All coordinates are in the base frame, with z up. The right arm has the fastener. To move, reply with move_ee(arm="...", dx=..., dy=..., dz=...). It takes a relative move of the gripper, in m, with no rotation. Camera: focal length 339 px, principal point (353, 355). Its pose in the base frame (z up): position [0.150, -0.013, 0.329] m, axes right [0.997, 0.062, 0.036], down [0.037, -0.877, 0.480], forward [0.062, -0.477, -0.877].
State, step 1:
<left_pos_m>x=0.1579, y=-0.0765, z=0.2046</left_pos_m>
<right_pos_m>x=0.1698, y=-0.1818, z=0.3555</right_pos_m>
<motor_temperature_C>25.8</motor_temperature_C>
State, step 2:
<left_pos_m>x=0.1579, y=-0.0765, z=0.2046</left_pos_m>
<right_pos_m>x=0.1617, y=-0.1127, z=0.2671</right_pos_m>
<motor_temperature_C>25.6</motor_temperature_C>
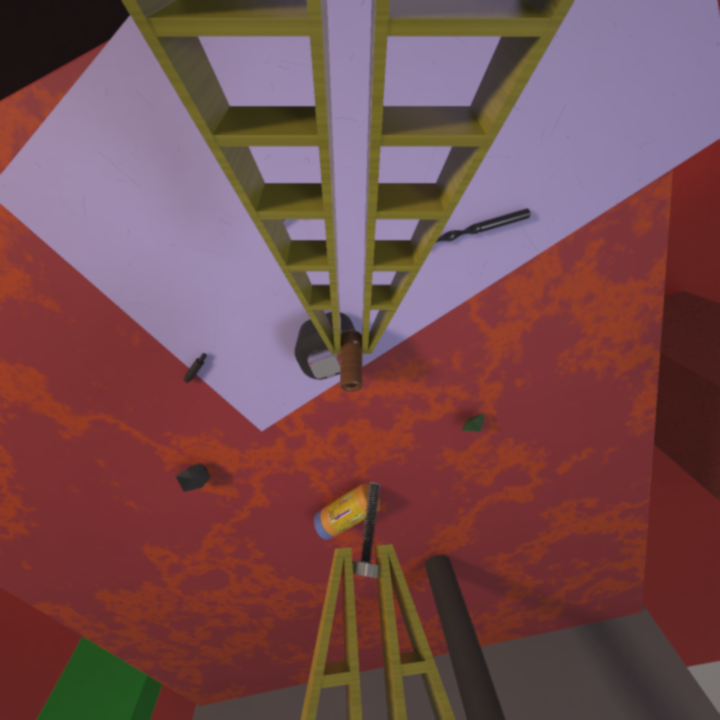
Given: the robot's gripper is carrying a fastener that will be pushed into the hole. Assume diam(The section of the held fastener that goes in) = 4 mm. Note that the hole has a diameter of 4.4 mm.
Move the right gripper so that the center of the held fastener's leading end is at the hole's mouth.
move_ee(arm="right", dx=-0.0082, dy=0.0195, dz=-0.0283)
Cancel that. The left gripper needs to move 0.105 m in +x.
move_ee(arm="left", dx=0.1050, dy=0.0000, dz=0.0000)
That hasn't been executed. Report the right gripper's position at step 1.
x=0.1698, y=-0.1818, z=0.3555
